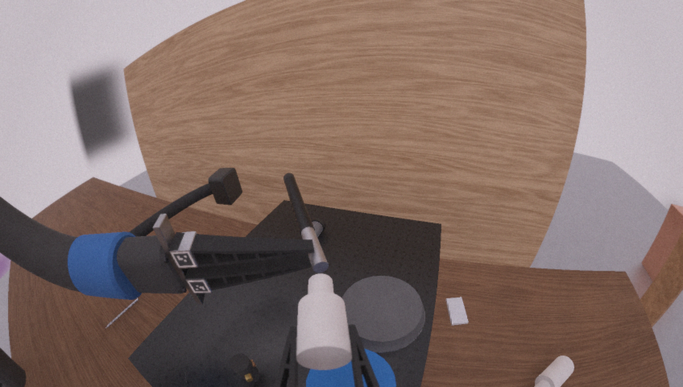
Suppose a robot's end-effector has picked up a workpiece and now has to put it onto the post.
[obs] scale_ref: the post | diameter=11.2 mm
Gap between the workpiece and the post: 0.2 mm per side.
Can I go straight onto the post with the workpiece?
Not yet. Tilt the workpiece's back end 12° right and 10° to the far side, pivoting on its leading end. Shift the workpiece 4 mm right and 1 mm to the far side. Then guide it straight on.
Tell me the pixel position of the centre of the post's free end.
(320, 267)
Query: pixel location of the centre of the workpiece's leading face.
(320, 282)
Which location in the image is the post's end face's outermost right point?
(328, 264)
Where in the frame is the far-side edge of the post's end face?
(322, 272)
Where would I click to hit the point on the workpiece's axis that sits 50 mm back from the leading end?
(323, 348)
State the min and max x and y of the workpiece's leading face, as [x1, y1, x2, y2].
[308, 273, 332, 290]
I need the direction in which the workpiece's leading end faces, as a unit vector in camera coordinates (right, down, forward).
[-0.09, -0.41, 0.91]
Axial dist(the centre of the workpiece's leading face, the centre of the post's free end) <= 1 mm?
No
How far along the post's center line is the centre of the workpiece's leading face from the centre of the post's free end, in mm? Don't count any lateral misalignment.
12 mm
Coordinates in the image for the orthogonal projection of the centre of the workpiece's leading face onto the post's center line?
(326, 280)
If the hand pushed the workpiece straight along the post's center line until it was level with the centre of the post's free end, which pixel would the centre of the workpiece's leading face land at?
(315, 268)
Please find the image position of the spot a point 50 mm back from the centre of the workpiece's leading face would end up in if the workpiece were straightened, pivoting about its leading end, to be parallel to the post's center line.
(346, 349)
